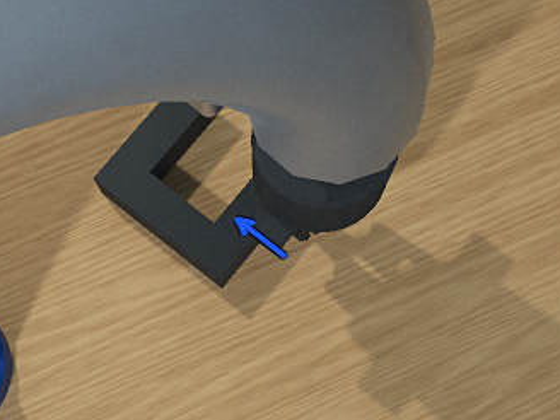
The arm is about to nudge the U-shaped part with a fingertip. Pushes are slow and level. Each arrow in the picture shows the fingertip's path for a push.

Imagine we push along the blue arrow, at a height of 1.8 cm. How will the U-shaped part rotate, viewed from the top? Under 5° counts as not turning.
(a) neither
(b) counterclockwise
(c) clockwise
a
